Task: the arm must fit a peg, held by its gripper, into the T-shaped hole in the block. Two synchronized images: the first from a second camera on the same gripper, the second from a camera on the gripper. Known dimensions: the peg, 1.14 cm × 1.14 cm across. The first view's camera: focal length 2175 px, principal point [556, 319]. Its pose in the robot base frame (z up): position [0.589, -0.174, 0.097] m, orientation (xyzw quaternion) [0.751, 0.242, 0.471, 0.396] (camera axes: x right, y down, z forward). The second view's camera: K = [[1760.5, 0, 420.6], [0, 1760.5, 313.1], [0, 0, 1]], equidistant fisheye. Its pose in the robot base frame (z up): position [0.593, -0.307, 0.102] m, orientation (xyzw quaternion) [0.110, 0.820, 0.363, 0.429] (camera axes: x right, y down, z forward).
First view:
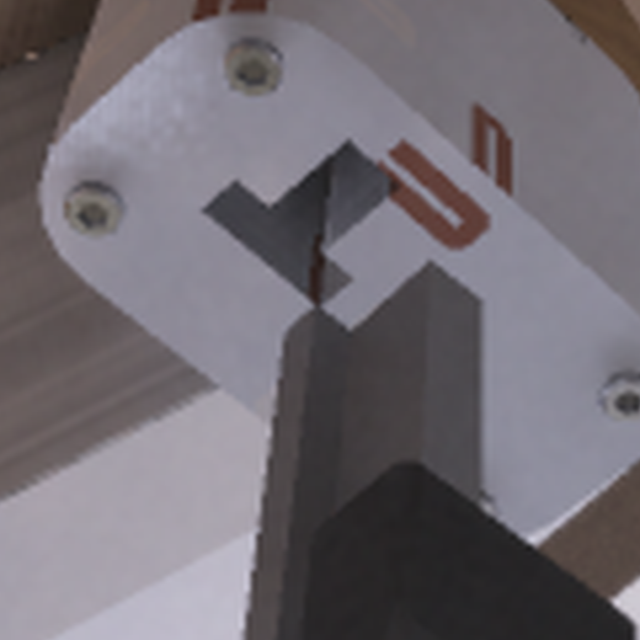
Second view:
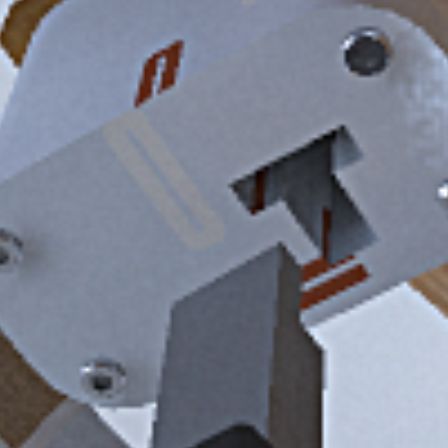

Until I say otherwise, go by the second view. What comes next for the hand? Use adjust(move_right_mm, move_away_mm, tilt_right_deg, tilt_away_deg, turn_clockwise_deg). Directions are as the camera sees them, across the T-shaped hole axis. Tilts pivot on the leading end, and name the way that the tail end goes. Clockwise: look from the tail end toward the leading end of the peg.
adjust(4.2, -5.8, 0, 0, 3)
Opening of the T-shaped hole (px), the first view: [317, 212]
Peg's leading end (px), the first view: [400, 329]
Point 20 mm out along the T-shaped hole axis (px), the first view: [296, 373]
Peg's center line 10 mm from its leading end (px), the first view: [395, 415]
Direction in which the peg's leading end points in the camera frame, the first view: [-0.02, -0.56, 0.83]
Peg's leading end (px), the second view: [264, 319]
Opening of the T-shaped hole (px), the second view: [320, 205]
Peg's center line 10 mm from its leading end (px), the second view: [258, 389]
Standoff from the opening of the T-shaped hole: 10.2 mm
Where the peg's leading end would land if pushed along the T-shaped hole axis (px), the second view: [270, 256]
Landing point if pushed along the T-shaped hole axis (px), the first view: [405, 250]
